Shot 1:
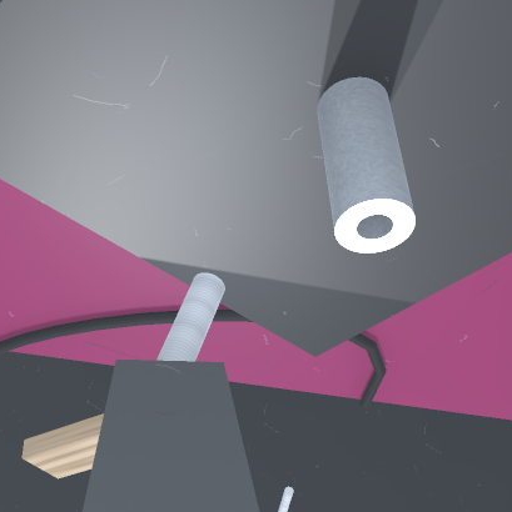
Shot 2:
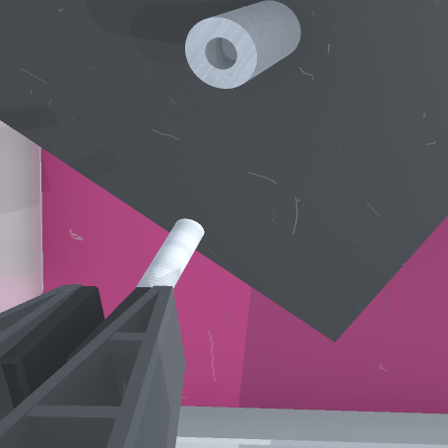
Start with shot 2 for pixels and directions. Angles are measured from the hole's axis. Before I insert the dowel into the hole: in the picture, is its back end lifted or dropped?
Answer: Dropped
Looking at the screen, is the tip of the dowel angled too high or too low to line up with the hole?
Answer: Too high
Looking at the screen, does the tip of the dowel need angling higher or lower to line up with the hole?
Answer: Lower
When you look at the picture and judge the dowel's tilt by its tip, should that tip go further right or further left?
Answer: The tip should go further left.
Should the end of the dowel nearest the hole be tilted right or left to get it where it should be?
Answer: left
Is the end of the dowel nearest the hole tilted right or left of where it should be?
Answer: right
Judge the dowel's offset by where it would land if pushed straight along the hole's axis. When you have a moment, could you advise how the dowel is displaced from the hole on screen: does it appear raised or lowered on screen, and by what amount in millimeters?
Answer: Lowered, 26 mm
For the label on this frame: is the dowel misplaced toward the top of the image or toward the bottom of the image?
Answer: Bottom
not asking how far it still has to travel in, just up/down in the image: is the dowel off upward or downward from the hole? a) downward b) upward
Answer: a
